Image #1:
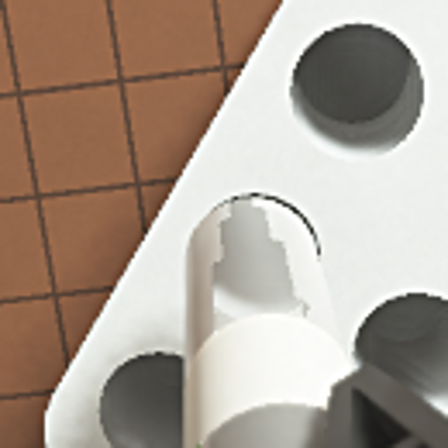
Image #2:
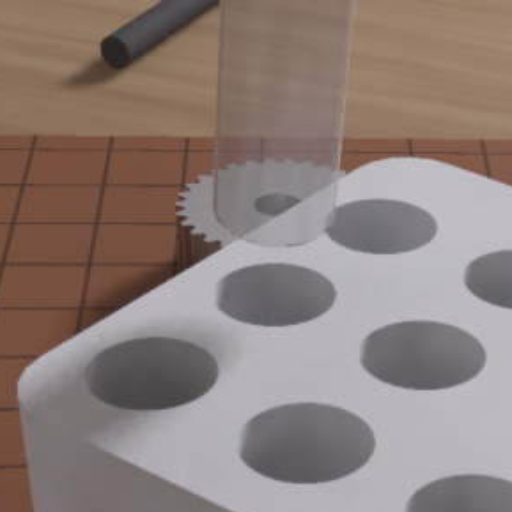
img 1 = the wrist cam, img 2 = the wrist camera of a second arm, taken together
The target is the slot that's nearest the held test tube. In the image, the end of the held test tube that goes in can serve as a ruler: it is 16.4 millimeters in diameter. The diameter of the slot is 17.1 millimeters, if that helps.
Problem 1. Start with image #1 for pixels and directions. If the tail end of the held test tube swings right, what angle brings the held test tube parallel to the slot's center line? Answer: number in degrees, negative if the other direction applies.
-5
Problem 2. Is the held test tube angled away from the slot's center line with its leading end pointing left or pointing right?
Left
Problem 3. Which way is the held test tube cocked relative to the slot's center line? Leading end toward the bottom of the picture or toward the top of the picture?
Up
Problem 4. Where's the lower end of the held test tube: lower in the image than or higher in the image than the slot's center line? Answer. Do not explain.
Higher
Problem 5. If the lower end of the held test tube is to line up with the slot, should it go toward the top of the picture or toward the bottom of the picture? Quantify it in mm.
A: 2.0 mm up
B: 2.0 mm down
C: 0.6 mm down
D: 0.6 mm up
B
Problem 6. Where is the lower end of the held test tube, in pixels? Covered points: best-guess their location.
(250,260)
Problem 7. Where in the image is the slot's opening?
(255,258)
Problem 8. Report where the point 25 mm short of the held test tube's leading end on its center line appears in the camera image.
(260,327)
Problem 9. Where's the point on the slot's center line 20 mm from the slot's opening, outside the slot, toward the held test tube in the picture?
(248,292)
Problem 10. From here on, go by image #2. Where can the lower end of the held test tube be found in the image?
(273,215)
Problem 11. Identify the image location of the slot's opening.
(274,293)
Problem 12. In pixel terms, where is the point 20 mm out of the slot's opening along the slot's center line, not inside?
(271,163)
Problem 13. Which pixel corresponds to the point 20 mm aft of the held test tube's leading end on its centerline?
(282,86)
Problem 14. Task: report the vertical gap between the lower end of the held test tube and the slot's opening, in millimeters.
11.2 mm
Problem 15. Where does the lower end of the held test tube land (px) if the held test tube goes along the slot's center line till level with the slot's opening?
(275,286)
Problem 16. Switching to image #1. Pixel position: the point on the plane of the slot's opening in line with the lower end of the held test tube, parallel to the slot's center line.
(254,243)
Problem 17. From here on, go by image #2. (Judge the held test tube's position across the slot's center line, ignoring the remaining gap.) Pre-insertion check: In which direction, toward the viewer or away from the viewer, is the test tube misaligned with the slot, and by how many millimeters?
Away from the viewer, 2.0 mm
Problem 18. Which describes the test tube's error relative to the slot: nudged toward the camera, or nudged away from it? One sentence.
It's nudged away from the camera.
